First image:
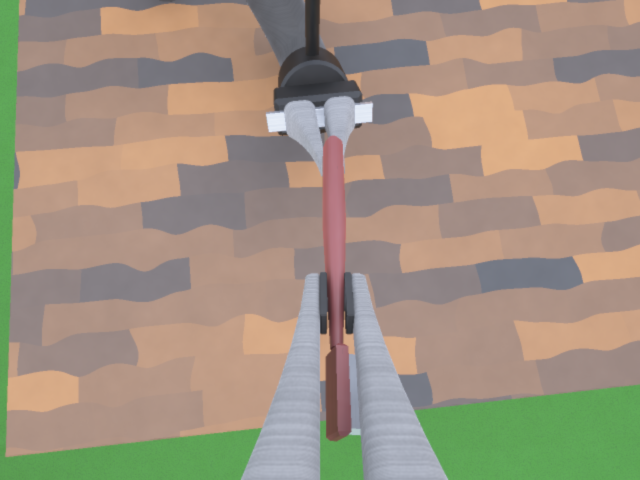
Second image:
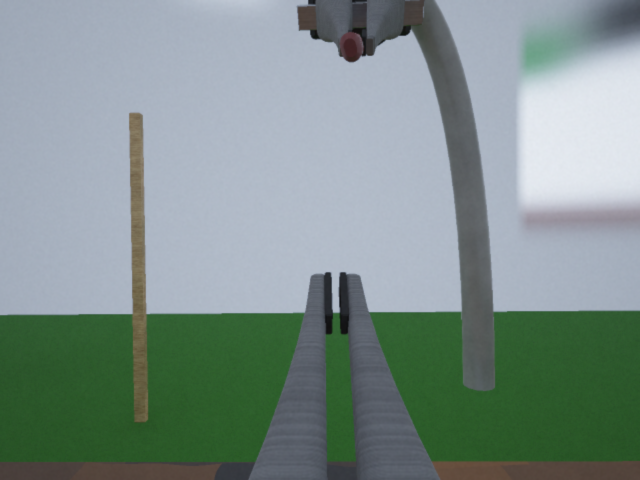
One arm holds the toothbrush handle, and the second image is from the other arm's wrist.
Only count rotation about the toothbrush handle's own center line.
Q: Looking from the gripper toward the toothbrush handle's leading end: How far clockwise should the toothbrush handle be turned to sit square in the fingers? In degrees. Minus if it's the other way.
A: -16

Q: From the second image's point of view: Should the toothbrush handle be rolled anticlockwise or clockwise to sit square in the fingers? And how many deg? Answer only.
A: Clockwise, 16 degrees

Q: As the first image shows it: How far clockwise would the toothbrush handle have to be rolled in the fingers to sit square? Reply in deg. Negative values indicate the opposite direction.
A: -16

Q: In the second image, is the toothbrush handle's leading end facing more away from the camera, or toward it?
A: Toward
